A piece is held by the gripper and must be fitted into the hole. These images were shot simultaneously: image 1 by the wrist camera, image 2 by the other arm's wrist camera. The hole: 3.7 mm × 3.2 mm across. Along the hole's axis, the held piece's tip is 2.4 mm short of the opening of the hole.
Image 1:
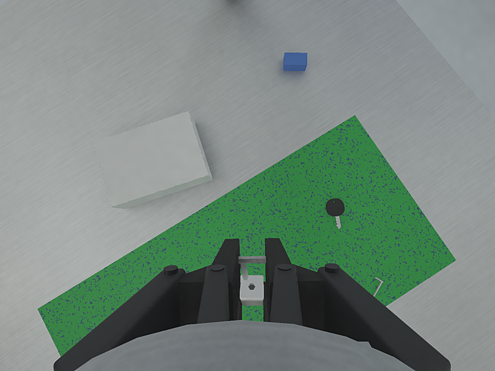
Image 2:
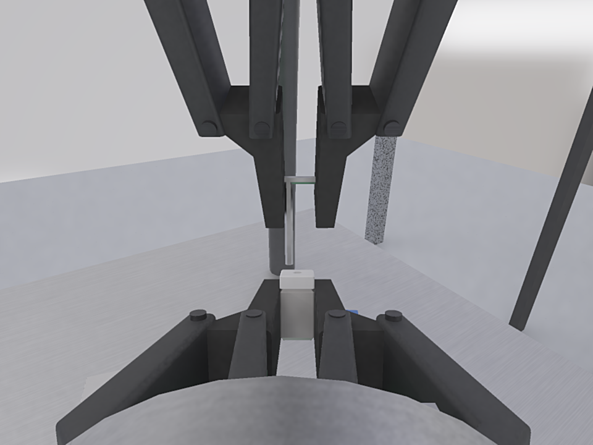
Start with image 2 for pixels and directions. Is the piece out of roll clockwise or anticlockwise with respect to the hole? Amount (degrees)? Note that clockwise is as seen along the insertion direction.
Unclear from this view: probably between 12 degrees clockwise and 27 degrees anticlockwise. I'd look again from closer, or from another side.

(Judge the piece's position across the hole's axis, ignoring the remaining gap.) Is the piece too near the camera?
No

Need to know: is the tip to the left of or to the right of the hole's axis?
Left

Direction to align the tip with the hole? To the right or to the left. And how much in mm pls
3.0 mm right

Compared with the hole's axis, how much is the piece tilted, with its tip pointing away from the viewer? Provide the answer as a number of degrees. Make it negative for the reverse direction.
0

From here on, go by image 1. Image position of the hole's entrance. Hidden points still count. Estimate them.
(251, 286)

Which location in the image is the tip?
(245, 277)

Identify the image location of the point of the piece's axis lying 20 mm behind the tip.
(243, 267)

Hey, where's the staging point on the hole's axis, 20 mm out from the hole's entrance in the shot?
(250, 277)

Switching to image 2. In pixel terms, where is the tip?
(289, 264)

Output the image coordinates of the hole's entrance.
(297, 272)

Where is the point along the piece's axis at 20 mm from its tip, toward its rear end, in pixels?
(288, 212)

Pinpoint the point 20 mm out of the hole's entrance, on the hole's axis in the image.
(297, 218)

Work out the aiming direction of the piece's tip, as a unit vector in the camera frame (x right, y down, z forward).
[0.01, 1.00, 0.06]

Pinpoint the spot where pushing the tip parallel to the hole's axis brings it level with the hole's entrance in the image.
(289, 270)

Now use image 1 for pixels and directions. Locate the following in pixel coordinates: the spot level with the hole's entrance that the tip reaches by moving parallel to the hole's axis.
(245, 278)

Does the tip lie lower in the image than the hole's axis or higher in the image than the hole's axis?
Higher
